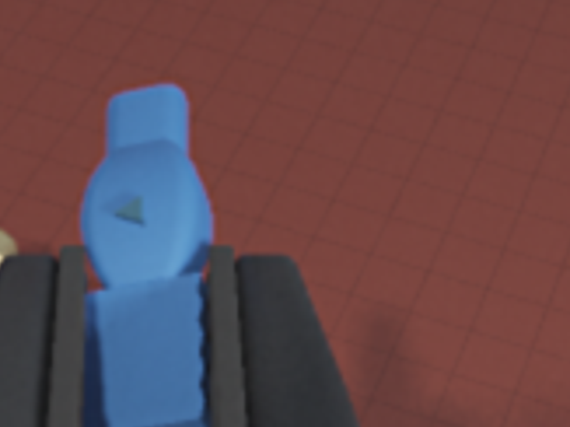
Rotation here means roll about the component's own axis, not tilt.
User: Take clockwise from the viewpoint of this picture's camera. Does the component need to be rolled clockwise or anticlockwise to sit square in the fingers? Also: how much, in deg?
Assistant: 17.2 degrees clockwise

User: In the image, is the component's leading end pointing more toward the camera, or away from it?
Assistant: Away

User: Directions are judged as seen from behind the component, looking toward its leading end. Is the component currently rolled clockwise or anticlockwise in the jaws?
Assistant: Anticlockwise
